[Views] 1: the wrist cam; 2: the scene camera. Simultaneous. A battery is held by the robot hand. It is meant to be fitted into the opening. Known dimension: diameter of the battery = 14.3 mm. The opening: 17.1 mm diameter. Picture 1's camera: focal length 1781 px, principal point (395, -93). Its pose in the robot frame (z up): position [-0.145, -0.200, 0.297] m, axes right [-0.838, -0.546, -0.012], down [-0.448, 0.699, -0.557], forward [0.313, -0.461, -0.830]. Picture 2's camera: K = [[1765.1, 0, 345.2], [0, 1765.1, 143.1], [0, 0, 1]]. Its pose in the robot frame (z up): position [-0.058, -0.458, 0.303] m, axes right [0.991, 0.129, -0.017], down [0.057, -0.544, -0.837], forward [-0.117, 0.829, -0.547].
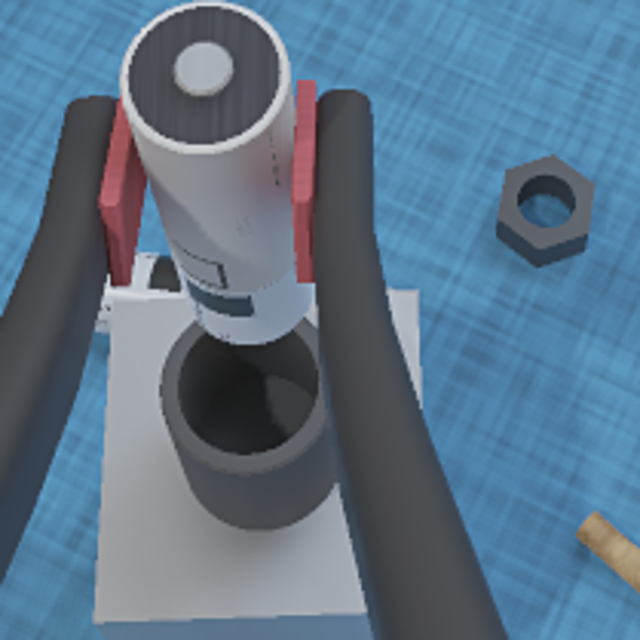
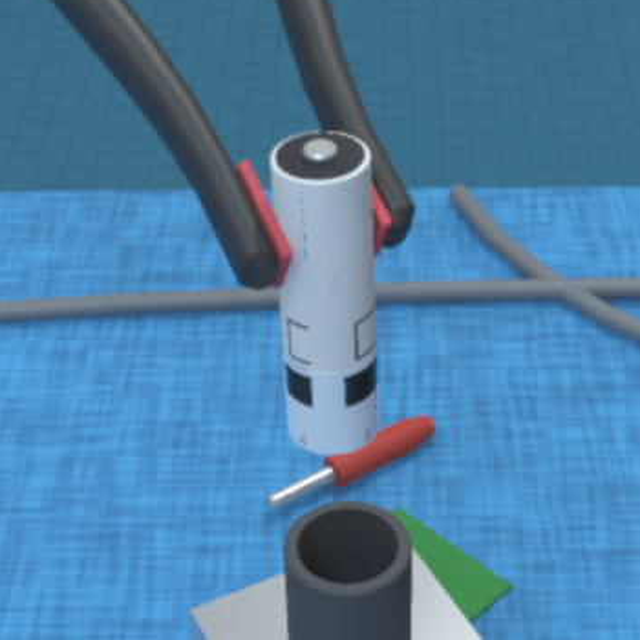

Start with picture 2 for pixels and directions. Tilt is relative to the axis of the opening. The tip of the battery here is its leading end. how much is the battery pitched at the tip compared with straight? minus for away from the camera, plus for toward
+2°
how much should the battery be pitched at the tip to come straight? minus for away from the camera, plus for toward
-2°
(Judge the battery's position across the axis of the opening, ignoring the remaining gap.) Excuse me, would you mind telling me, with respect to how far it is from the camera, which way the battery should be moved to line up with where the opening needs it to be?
Farther from the camera
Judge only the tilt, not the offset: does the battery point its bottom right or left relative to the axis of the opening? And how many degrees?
1° right
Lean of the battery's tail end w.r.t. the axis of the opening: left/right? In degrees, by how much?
1° left
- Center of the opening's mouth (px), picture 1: (248, 384)
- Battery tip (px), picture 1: (251, 280)
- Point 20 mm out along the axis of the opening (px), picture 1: (233, 323)
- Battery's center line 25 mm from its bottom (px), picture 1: (230, 190)
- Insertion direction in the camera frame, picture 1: [0.01, 0.56, 0.83]
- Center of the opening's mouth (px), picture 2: (347, 545)
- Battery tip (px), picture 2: (333, 426)
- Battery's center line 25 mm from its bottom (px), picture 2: (327, 297)
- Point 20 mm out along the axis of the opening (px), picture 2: (345, 456)
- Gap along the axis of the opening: 28.7 mm
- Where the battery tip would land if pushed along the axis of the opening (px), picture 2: (337, 556)
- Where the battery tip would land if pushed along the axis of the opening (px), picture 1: (270, 372)
